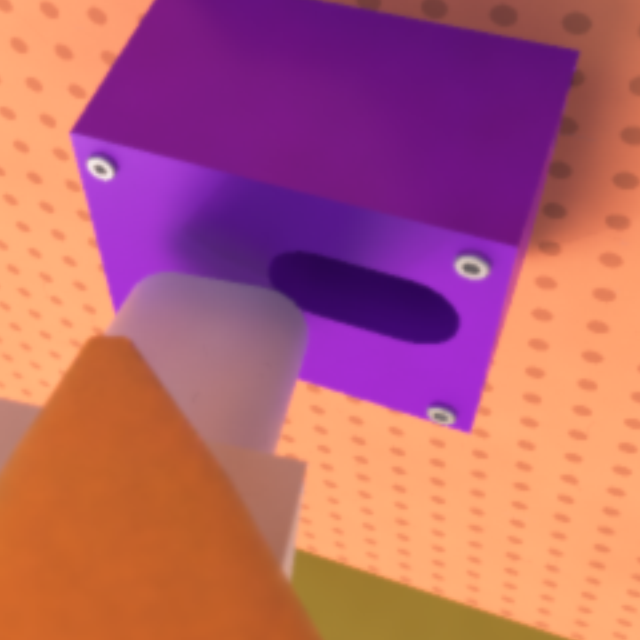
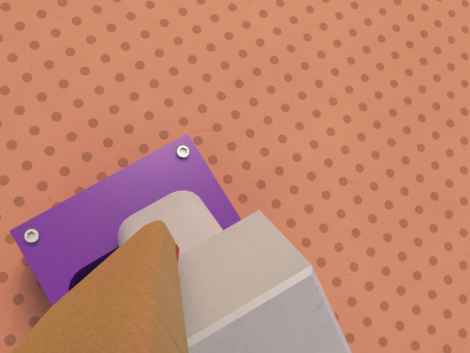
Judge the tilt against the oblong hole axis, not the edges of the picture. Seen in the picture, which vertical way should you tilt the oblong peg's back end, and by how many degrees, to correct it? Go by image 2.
Up, 30.1°
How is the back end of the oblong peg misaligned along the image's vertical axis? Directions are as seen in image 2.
Tilted down
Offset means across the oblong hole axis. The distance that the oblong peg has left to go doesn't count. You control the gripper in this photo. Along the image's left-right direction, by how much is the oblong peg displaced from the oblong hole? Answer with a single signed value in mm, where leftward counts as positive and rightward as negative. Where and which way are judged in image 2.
-15.3 mm
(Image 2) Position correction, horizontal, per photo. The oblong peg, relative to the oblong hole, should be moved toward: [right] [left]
Left
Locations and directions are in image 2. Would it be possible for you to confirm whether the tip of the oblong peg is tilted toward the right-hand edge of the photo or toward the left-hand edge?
It is tilted toward the left-hand edge.
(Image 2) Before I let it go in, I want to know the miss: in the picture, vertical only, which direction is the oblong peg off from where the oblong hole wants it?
Up
